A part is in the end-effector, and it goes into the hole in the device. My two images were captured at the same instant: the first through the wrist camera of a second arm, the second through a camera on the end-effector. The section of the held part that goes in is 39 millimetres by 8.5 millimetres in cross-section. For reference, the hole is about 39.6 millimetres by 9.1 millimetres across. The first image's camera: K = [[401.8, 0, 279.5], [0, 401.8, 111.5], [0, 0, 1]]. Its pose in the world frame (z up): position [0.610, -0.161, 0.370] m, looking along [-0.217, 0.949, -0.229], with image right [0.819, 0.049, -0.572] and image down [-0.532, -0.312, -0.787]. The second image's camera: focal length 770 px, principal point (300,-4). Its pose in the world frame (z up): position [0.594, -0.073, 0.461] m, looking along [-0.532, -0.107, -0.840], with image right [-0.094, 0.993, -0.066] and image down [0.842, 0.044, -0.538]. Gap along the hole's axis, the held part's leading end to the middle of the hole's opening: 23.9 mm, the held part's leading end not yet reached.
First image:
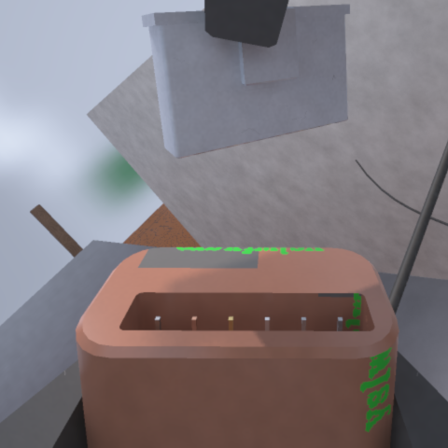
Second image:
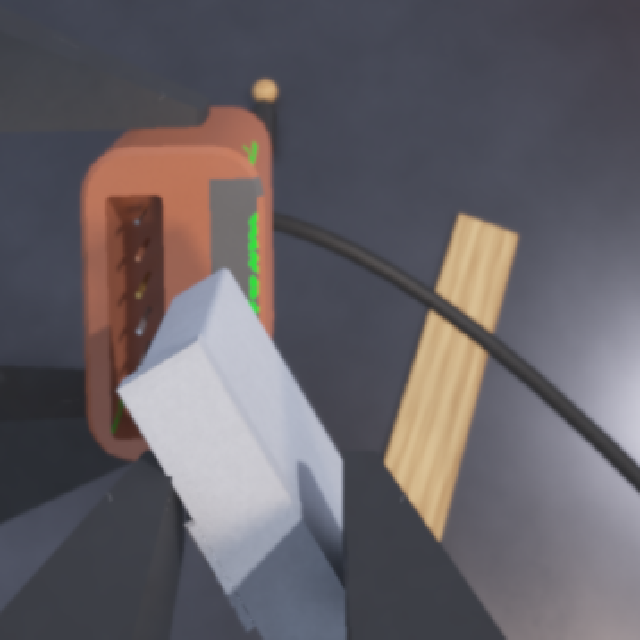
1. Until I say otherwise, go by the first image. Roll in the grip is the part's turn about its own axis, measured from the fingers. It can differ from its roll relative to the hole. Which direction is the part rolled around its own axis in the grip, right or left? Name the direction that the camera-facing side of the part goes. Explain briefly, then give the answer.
Across its leading end, its midline runs from (170,153) to (337,117)
Square in the fingers, that would run from (169,139) to (357,127)
So it's rolled about 31° right
Final answer: Right

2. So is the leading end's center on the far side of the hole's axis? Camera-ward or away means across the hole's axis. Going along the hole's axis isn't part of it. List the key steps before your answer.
The first image: leading end at (263,133), hole at (248,310)
The second image: leading end at (276,414), hole at (137,318)
Let g be the gap along the axis, d the offset away from the first image's camera, and s the offset to the right in the first image
s ≈ 2.8 mm
In the first image it looks 32.8 mm out along the axis: 0.79 g + 0.61 d - 0.01 s = 32.8
In the second image it looks 21.3 mm across the axis (right is positive): 0.88 d + 0.47 s = 21.3
Solving: g = 24.0 mm, d = 22.7 mm
Final answer: Yes

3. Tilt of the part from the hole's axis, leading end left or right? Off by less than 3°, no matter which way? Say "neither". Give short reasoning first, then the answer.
Leading end at (263,133)
10 mm back along its center line: (259,85)
If it were straight, that would be at (263,85)
The difference has a component of 3.6 px left
At about 4.96 px/mm, that's 3.6 / 4.96 = 0.7 mm
Its back end leans asin(0.7 / 10) = 4° that way, so its leading end points right
Final answer: Right

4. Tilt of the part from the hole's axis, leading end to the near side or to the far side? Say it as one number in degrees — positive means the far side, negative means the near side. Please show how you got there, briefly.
If it were straight, the part would be seen about 75° from end-on
It's seen about 75° from end-on
Its back end leans 75 - 75 = 0°
Final answer: 0

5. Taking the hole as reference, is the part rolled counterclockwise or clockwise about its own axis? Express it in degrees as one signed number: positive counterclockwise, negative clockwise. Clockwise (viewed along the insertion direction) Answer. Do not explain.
30

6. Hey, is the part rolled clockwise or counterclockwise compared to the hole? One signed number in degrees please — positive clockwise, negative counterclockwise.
-30
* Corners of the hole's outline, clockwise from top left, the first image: (137,292), (363,293), (376,331), (117,330)
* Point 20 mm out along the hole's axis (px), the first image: (247,196)
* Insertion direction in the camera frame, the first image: [-0.01, 0.98, 0.20]
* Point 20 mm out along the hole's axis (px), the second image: (105,388)
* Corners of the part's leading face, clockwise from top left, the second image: (170,299), (226,265), (384,530), (327,565)
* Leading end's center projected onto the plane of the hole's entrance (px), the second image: (280,325)
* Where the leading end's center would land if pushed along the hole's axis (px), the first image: (263,239)
